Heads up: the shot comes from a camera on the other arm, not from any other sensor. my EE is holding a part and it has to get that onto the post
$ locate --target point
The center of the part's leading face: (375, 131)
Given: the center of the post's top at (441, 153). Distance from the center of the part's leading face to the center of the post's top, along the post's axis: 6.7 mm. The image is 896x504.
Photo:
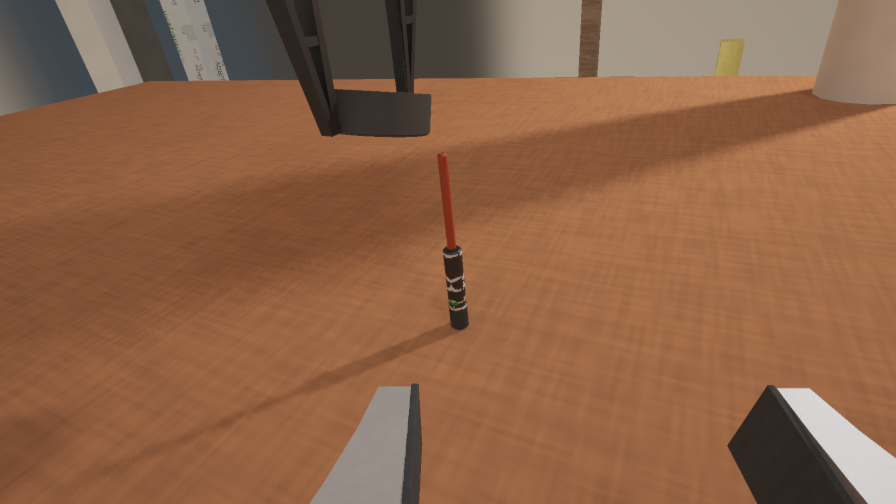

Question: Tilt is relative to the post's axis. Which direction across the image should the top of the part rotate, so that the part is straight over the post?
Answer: Left
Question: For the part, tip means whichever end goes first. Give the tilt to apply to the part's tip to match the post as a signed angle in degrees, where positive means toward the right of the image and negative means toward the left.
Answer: +10°
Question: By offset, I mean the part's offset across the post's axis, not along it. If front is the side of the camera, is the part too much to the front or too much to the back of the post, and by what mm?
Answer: Too much to the back, 13.1 mm.
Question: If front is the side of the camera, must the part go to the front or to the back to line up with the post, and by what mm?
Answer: To the front, 13.1 mm.
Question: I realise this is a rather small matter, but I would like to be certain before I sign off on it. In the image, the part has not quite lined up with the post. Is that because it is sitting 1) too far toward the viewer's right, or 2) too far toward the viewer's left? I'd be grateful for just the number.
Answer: 2
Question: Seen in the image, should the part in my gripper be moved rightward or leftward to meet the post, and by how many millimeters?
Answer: Rightward, 22.1 mm
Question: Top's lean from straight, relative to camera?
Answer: 11° away from the camera.
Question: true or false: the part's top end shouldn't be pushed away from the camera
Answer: true
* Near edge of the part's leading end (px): (374, 137)
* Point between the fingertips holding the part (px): (372, 114)
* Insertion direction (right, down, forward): [0.09, 0.86, 0.51]
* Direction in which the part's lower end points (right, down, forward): [-0.05, 0.94, 0.33]
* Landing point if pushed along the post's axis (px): (379, 149)
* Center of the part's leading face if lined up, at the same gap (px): (439, 134)
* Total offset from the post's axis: 25.7 mm
